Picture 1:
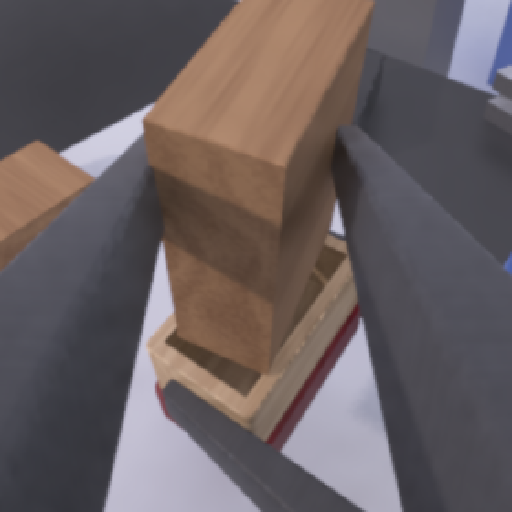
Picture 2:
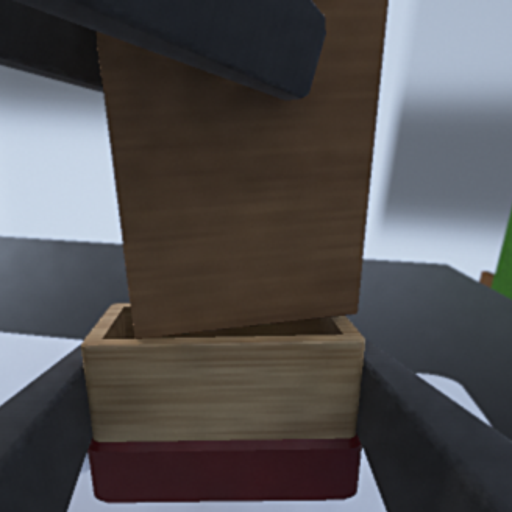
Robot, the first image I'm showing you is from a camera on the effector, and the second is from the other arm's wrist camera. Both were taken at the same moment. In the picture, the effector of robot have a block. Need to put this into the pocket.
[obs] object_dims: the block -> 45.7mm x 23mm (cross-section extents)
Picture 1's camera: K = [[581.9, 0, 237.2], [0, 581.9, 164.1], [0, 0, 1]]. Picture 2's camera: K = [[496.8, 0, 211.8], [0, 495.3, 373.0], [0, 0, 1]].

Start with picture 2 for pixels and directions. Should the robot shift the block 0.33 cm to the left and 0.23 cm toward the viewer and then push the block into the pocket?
No. Tilt the block's rear end 5° away from the viewer, pivoting on its tip. Turn it 11° clockwise, as seen from its rear end. Then make that move, and guide it straight in.
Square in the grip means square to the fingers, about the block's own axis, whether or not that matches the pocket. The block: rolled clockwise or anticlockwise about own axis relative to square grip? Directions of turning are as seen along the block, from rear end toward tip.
Clockwise
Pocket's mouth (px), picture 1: (260, 296)
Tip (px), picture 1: (260, 278)
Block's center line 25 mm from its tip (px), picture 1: (263, 219)
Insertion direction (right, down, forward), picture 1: [0.07, 0.72, 0.69]
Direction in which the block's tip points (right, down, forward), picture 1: [0.00, 0.68, 0.74]
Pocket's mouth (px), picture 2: (221, 319)
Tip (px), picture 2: (236, 307)
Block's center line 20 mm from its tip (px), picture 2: (234, 214)
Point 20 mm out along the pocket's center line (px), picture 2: (220, 223)
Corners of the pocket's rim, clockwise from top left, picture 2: (123, 306), (320, 302), (343, 334), (101, 339)
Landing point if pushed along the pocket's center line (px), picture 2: (236, 316)
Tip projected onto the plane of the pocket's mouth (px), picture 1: (260, 282)
